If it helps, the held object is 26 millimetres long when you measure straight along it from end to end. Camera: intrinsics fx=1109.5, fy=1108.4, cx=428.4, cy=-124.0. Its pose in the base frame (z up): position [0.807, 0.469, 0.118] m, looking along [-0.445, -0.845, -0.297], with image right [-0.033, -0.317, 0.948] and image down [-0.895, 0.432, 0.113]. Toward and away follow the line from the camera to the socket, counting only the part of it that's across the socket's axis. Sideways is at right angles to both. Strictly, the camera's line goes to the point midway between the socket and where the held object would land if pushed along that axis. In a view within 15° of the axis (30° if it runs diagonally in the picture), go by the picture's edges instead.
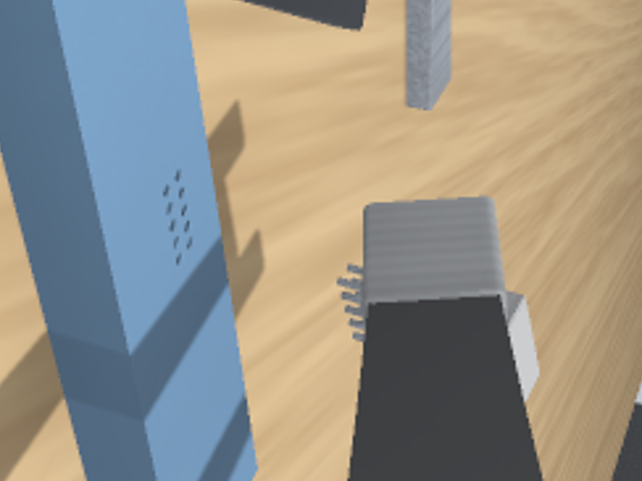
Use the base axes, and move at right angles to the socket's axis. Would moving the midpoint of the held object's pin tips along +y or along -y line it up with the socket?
+y

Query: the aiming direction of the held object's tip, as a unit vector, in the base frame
[-0.14, -0.17, -0.98]

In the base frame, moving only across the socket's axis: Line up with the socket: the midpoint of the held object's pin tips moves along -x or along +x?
+x

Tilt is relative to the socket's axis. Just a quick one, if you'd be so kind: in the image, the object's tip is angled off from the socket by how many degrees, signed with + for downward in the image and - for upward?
-2°

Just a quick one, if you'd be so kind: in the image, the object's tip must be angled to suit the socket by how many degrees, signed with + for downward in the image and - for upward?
+2°

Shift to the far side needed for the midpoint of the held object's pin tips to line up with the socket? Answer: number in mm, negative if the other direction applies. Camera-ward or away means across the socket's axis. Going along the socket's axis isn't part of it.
-35.4

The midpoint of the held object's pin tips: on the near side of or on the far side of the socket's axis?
far side

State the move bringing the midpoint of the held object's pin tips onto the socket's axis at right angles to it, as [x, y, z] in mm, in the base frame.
[29.9, 19.4, 0.0]

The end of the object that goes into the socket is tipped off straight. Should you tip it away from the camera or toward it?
toward

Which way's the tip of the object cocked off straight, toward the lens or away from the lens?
Away
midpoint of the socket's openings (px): [179, 217]
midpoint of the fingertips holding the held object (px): [433, 287]
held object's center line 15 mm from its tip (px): [447, 330]
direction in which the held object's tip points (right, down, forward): [-0.87, -0.06, 0.50]
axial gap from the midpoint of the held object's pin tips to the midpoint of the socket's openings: 11.1 mm
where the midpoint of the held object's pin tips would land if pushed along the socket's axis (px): [277, 283]
